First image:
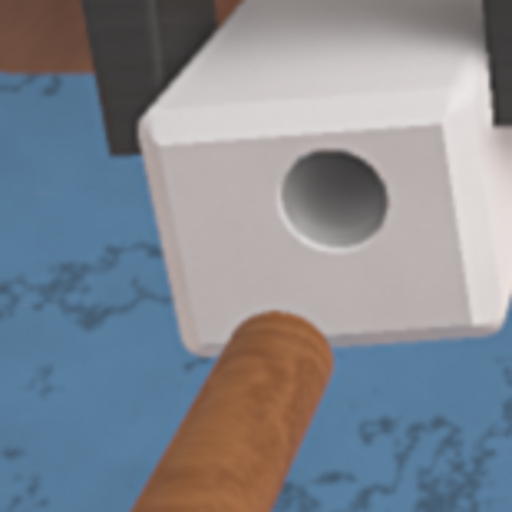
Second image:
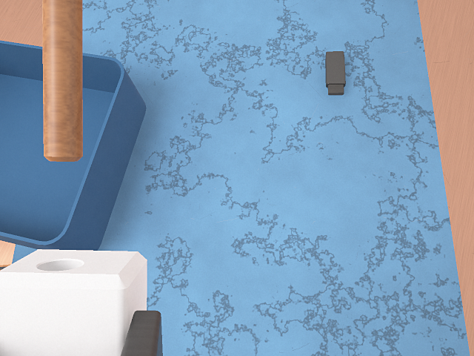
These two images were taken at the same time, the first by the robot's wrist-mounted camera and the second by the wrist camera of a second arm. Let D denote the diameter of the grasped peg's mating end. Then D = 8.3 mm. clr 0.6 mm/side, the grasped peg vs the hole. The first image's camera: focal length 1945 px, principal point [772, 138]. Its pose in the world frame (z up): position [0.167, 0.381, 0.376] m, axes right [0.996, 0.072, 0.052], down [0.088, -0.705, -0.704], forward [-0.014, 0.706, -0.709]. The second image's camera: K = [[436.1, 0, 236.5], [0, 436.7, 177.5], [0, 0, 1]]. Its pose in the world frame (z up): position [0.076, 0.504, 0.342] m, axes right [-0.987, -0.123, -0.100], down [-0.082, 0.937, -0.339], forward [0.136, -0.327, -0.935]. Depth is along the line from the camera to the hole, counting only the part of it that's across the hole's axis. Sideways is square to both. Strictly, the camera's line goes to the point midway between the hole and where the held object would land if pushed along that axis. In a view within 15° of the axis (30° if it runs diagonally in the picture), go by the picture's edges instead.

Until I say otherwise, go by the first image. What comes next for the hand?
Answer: Move the grasped peg 2 mm left and 2 mm closer to the camera. Then guide it straight in.
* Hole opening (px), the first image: [333, 200]
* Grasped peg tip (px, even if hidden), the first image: [283, 352]
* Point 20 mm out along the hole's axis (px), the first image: [280, 299]
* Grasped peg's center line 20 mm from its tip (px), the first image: [214, 487]
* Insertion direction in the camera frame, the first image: [0.00, -0.36, 0.93]
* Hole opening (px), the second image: [60, 264]
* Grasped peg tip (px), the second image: [63, 160]
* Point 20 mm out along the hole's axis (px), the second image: [59, 175]
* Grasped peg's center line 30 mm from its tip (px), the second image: [62, 25]
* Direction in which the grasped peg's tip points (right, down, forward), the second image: [-0.03, 1.00, 0.08]
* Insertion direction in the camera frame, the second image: [-0.03, 1.00, 0.08]
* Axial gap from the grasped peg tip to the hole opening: 23 mm
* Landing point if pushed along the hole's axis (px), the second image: [64, 260]
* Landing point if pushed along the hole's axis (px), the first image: [344, 233]
